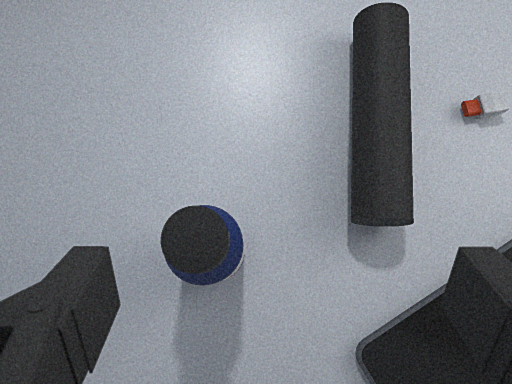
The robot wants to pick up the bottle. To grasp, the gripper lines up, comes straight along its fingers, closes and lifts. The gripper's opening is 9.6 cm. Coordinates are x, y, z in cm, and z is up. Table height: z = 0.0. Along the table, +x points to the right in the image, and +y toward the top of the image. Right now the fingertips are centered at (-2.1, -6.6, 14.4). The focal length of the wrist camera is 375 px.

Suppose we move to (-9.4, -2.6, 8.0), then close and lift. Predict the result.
A finger hits the bottle on the way in.

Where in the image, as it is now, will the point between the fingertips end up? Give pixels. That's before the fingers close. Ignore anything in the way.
(114, 189)

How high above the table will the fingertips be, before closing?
8.0 cm

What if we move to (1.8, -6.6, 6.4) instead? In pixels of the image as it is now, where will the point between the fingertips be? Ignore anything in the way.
(346, 274)

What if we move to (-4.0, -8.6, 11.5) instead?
(221, 335)

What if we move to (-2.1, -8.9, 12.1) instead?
(278, 349)

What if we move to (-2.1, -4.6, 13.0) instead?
(278, 214)

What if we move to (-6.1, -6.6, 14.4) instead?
(143, 276)

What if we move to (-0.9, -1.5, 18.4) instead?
(352, 31)

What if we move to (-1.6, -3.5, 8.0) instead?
(280, 207)

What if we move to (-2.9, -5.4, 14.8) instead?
(253, 234)
